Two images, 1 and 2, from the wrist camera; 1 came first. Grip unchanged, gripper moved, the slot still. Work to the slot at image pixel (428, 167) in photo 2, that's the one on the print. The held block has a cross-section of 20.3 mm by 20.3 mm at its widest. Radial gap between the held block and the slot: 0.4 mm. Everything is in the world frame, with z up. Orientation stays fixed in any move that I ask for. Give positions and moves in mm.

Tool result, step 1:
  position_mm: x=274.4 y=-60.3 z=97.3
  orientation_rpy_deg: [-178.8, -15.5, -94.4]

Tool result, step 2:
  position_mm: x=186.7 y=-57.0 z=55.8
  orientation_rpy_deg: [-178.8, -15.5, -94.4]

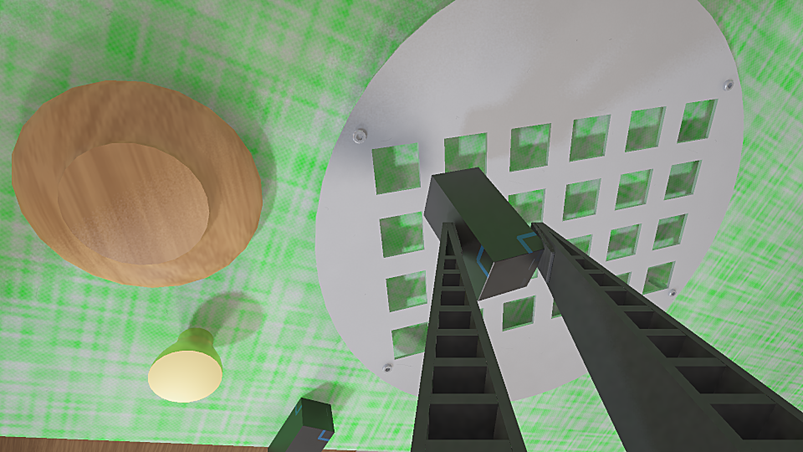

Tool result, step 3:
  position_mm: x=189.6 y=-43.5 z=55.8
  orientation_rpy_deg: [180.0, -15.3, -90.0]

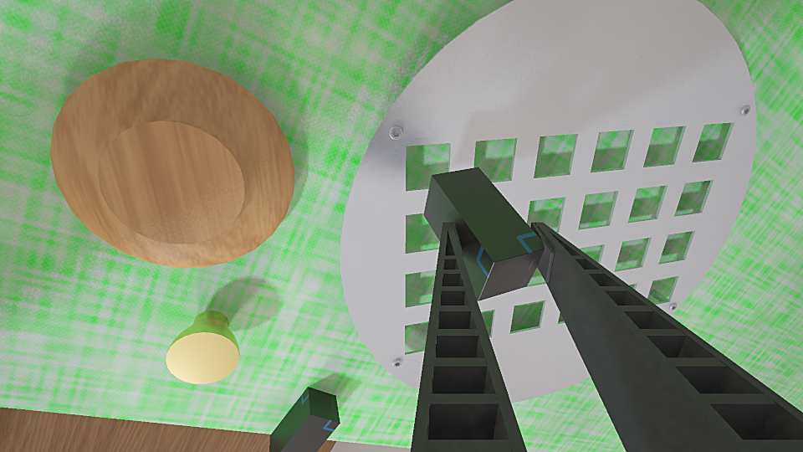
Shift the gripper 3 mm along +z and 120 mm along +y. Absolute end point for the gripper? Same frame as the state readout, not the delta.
x=189.6 y=76.5 z=58.8
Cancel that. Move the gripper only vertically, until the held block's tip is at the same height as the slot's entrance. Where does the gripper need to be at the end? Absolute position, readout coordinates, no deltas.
x=189.6 y=-43.5 z=27.2
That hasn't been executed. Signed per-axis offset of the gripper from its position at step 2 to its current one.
x=2.9 y=13.5 z=0.0
